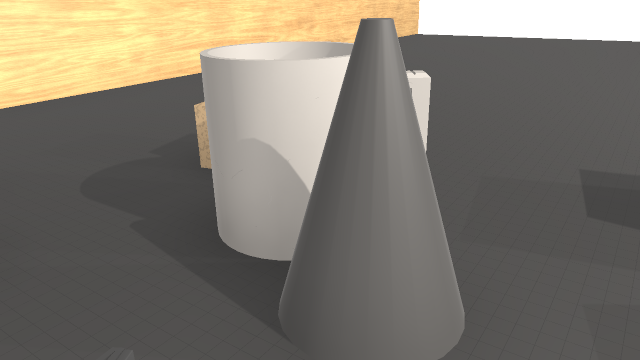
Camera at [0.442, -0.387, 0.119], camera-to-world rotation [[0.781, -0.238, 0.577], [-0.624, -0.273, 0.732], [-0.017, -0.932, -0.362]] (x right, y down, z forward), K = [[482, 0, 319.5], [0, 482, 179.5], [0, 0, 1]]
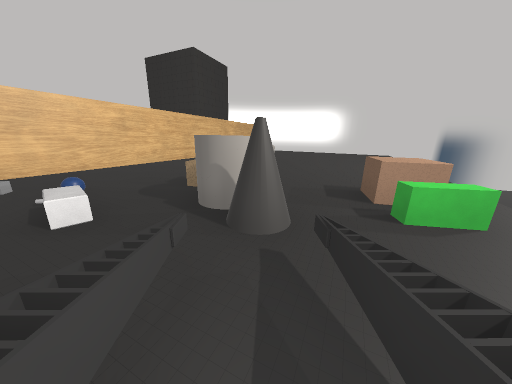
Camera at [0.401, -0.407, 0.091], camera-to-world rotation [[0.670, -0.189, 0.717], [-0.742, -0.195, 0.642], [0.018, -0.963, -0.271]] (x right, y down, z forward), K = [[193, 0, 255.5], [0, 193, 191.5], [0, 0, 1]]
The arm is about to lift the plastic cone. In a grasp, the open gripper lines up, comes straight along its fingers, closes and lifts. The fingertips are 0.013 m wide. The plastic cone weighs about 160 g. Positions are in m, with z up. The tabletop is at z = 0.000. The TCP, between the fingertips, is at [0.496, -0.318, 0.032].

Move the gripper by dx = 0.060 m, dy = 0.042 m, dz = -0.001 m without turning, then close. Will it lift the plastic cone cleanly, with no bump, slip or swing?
Yes

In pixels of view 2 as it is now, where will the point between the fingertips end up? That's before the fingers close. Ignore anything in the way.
[261, 195]

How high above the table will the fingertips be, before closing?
0.030 m

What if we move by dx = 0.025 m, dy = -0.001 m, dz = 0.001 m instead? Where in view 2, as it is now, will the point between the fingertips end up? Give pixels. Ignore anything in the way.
[272, 211]

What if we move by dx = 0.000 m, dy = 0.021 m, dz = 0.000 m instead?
[232, 214]
